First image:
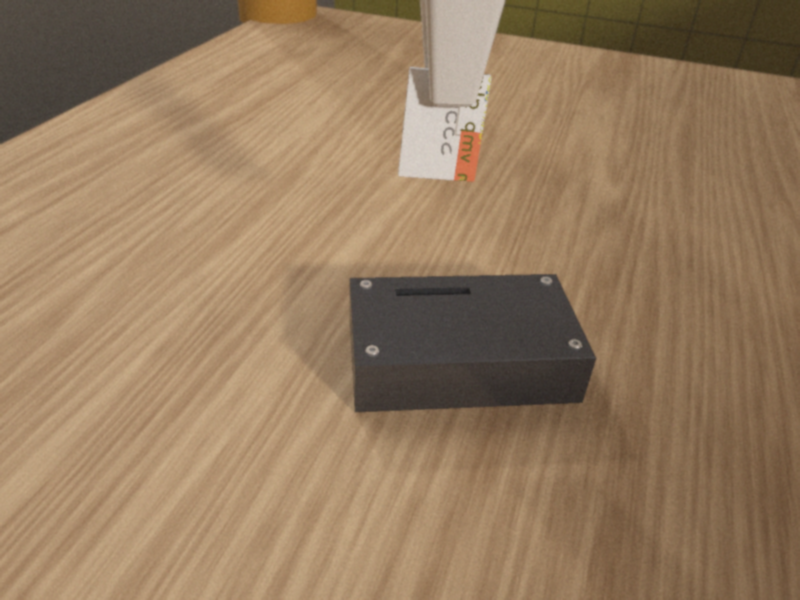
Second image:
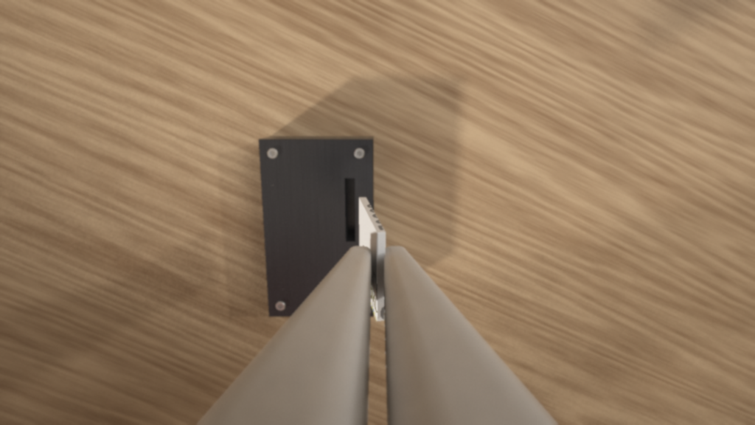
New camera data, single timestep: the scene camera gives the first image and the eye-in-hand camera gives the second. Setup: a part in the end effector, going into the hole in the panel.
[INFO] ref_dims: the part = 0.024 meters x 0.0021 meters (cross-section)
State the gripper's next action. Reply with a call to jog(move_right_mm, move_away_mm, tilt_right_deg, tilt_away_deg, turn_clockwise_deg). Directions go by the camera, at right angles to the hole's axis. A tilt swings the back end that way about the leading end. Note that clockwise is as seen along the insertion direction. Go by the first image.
jog(2.4, -5.9, -3, -11, 0)
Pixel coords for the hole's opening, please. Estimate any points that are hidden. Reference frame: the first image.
(433, 291)
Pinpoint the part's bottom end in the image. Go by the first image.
(436, 178)
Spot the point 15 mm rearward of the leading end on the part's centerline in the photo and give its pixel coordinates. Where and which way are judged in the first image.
(442, 130)
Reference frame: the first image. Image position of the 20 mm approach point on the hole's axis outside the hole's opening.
(437, 242)
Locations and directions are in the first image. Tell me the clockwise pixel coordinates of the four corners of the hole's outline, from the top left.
(394, 288), (469, 287), (471, 294), (396, 296)
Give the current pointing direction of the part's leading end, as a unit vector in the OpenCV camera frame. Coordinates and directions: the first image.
[-0.11, 0.88, 0.47]
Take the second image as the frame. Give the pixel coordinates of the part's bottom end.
(362, 234)
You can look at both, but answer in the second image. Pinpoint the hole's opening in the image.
(350, 210)
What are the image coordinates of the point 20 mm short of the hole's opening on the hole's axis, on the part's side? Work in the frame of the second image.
(346, 222)
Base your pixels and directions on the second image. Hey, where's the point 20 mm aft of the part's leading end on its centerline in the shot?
(373, 259)
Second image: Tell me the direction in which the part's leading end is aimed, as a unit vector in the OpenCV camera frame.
[-0.17, -0.29, 0.94]
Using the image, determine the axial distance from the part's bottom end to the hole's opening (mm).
39.8 mm
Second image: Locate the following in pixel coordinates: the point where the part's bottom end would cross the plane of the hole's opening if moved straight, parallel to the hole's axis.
(365, 207)
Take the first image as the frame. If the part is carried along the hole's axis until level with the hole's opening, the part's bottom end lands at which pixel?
(427, 280)
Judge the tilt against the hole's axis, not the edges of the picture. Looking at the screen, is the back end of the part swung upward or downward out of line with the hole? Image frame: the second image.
downward
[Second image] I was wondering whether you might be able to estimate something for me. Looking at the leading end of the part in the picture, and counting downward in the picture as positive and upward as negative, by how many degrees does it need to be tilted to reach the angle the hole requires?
+4.5°
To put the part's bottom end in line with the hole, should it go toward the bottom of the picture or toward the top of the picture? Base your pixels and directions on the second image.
down
